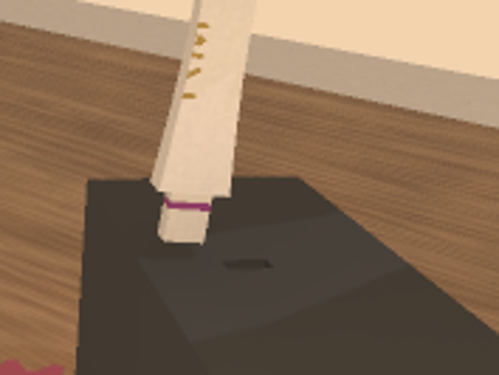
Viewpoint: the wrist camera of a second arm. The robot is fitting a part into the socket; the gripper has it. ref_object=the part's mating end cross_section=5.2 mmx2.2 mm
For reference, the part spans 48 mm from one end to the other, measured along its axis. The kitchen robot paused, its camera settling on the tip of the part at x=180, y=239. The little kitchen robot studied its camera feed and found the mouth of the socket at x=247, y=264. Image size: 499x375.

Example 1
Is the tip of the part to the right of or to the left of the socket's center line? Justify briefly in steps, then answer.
Tip at x=180, y=239, socket at x=247, y=264
Gap along the axis ≈ 2.3 mm
Pushed straight in, it lands at x=179, y=257
Its miss has a component of 68.5 px to the left
Scale that way ≈ 8.36 px/mm
Offset = 68.5 / 8.36 = 8.2 mm
Answer: Left
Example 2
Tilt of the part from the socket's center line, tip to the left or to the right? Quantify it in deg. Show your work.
Tip at x=180, y=239
20 mm back along its center line: x=211, y=76
If it were straight, that would be at x=193, y=75
The difference has a component of 17.8 px to the right
At about 8.6 px/mm, that's 17.8 / 8.6 = 2.1 mm
Its rear end leans asin(2.1 / 20) = 6° that way, so its tip points to the left
Answer: Left, 6 deg
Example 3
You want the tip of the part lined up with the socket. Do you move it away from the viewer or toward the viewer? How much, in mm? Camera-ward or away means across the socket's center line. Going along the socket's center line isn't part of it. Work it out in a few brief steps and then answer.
Tip at x=180, y=239, socket at x=247, y=264
Gap along the axis ≈ 2.3 mm
Pushed straight in, it lands at x=179, y=257
Its miss has a component of 0.6 px away from the viewer
Scale that way ≈ 3.09 px/mm
Offset = 0.6 / 3.09 = 0.2 mm
Answer: Toward, 0.2 mm
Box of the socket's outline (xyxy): [220, 258, 274, 270]
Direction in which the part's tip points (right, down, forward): [-0.18, 0.97, 0.15]
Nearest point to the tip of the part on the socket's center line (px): x=248, y=245
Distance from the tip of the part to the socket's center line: 8.2 mm
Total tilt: 6 deg
